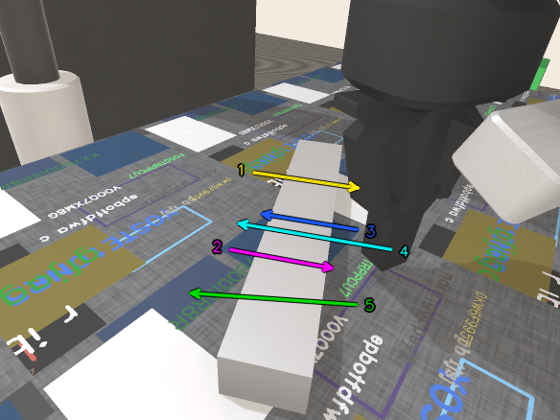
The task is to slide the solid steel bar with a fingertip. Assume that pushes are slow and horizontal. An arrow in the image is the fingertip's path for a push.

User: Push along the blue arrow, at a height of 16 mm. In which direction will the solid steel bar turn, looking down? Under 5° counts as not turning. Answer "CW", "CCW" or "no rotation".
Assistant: CCW
